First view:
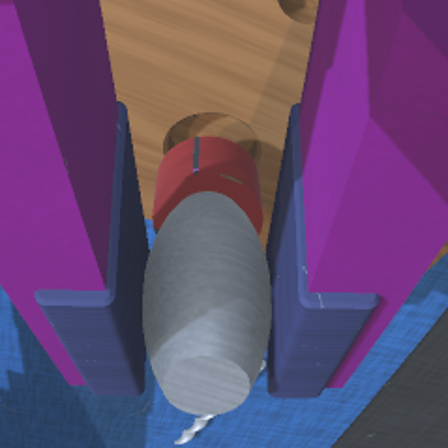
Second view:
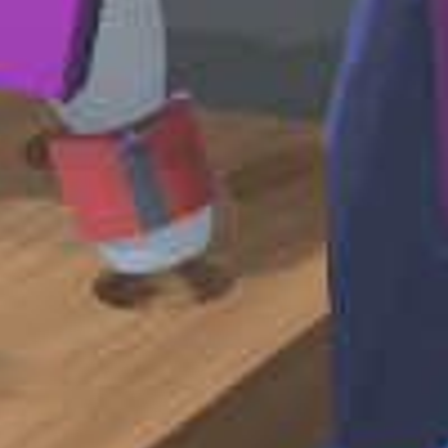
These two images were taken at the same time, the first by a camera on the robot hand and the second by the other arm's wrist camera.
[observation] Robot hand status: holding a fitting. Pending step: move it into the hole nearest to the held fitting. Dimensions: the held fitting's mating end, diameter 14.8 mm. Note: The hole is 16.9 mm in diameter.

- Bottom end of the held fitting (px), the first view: (208, 164)
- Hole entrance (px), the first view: (212, 150)
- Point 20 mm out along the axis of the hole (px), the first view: (207, 228)
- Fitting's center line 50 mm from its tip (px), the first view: (206, 357)
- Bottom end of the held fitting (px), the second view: (162, 253)
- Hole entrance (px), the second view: (166, 280)
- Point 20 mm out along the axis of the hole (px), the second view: (150, 129)
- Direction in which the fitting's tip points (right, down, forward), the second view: [0.30, 0.91, 0.29]
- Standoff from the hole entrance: 4 mm
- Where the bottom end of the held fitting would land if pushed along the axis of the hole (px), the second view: (165, 282)
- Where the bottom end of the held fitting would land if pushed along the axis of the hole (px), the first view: (209, 150)
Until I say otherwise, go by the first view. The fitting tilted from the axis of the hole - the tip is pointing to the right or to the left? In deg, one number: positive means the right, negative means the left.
-1.7
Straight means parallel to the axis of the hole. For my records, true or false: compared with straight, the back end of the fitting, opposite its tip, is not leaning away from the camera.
True
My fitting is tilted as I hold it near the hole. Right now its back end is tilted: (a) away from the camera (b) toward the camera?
b
